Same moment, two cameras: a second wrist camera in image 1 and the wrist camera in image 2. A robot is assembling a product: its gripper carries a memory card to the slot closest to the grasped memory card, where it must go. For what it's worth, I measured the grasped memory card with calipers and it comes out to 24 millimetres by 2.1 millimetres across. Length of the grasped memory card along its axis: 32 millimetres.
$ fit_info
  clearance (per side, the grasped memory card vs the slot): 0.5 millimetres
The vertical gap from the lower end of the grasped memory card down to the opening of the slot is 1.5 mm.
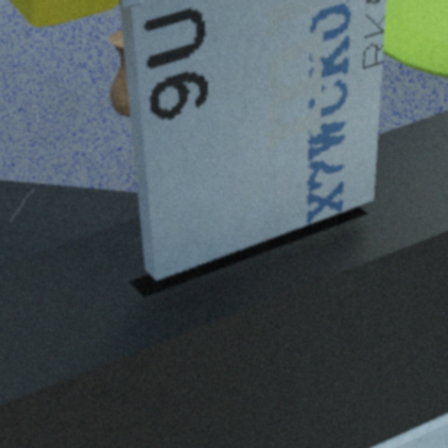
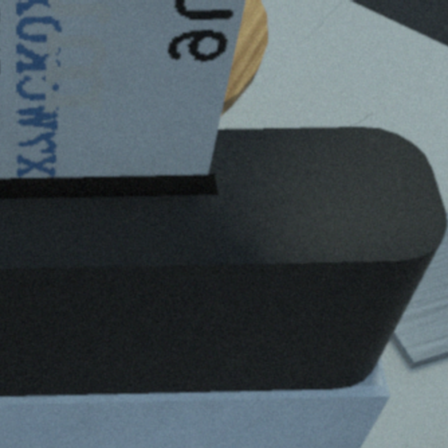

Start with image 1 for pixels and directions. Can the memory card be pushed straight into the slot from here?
No. Move the memory card 0.0011 m to the left. Then guide it straight in.
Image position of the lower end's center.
(262, 235)
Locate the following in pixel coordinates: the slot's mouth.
(251, 246)
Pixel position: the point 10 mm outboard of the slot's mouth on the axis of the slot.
(249, 152)
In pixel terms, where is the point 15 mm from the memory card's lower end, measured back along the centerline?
(260, 85)
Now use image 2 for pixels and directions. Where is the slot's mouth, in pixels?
(100, 186)
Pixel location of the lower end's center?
(94, 170)
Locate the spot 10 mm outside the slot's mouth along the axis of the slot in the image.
(107, 115)
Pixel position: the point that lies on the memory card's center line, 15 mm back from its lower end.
(104, 57)
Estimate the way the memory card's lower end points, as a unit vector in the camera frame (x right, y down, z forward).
[0.00, 0.52, 0.85]
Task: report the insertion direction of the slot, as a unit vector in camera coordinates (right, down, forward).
[0.00, 0.52, 0.85]
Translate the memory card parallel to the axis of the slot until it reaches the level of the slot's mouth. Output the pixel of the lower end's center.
(93, 180)
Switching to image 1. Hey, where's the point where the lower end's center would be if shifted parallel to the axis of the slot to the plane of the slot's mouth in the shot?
(262, 248)
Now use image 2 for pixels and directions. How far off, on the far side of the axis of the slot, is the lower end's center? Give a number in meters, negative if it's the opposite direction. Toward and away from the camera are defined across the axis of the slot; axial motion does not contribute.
+0.0008
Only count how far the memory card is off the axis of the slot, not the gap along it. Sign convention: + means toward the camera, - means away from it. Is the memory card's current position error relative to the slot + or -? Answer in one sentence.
The error is -.
